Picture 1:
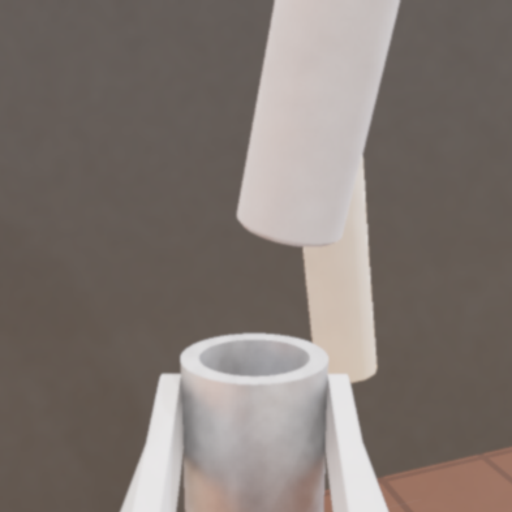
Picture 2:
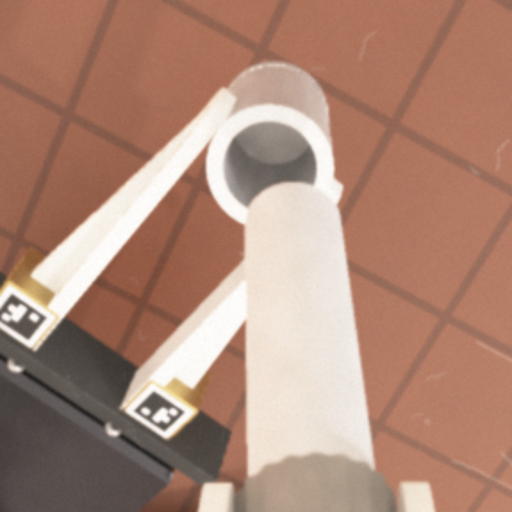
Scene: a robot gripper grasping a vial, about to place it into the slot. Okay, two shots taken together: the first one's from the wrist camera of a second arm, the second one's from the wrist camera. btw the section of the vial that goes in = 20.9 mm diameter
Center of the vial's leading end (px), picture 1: [288, 229]
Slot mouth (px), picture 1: [254, 356]
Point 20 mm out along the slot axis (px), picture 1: [254, 261]
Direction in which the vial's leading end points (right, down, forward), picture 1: [-0.18, 0.89, 0.42]
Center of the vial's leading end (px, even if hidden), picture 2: [292, 222]
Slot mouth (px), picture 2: [270, 169]
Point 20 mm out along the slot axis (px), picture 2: [267, 195]
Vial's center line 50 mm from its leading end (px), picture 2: [303, 371]
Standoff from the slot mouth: 26 mm
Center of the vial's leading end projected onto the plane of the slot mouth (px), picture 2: [293, 185]
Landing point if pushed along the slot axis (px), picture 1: [287, 355]
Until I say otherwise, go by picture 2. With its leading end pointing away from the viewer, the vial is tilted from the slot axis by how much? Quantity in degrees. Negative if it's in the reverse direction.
-12.7
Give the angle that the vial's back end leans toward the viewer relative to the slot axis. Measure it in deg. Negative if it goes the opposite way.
-12.7
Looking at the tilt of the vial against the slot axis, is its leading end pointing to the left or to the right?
Left
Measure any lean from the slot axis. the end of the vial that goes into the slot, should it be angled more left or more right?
right
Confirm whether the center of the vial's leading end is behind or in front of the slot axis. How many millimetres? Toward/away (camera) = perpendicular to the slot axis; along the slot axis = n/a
Behind, 3 mm
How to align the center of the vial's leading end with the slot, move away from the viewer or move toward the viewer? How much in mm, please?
Toward, 3 mm
